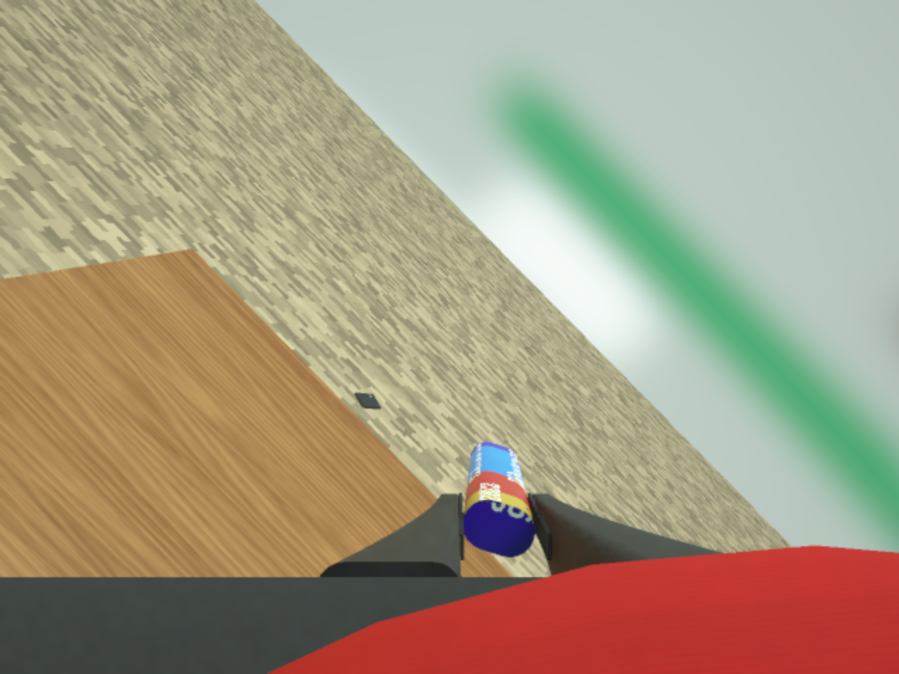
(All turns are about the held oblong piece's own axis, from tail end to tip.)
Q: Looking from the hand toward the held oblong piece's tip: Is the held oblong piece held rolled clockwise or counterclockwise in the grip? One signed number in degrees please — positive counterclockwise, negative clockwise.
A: -17

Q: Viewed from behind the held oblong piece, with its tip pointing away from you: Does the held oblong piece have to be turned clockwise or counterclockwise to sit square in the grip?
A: counterclockwise
